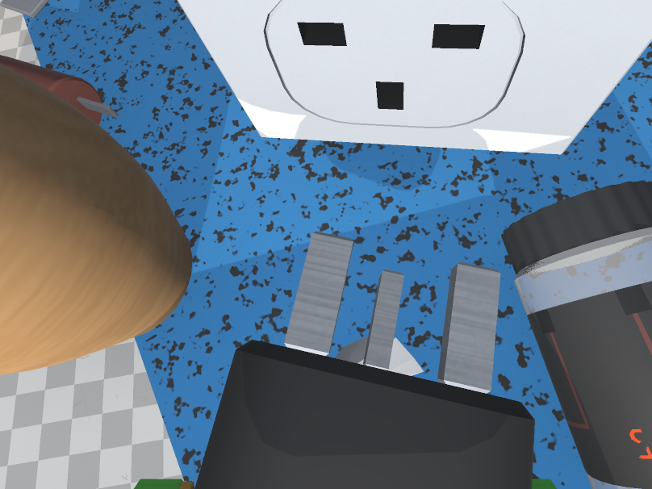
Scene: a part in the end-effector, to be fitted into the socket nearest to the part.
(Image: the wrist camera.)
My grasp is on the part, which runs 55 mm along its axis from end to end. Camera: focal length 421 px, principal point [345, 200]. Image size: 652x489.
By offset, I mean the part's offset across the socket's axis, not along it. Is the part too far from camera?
Yes

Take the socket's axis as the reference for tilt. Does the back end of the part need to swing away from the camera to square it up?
Yes

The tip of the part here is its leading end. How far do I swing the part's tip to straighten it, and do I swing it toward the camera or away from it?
2°, toward the camera

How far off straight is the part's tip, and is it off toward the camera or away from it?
2°, away from the camera

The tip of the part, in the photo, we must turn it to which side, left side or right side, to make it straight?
left

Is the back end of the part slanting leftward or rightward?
It slants leftward.

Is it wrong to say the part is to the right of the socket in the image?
No

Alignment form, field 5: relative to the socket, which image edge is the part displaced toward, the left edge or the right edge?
Right edge
